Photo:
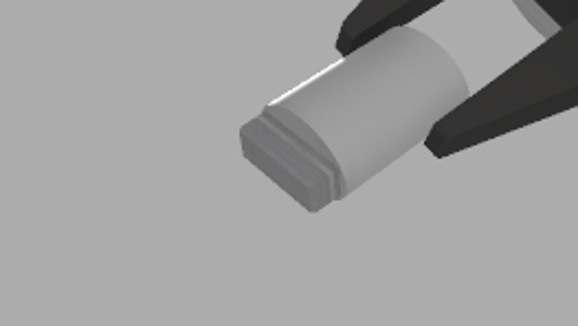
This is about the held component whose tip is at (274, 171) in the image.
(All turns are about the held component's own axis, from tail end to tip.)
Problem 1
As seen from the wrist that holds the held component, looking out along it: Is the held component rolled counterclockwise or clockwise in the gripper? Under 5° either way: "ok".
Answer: Clockwise
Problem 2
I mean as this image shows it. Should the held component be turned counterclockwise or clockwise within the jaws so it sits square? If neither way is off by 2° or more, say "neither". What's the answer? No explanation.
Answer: Clockwise
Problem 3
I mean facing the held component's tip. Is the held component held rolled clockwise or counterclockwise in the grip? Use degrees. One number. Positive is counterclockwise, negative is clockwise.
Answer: +20
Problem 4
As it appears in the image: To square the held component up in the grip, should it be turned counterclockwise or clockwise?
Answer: Clockwise
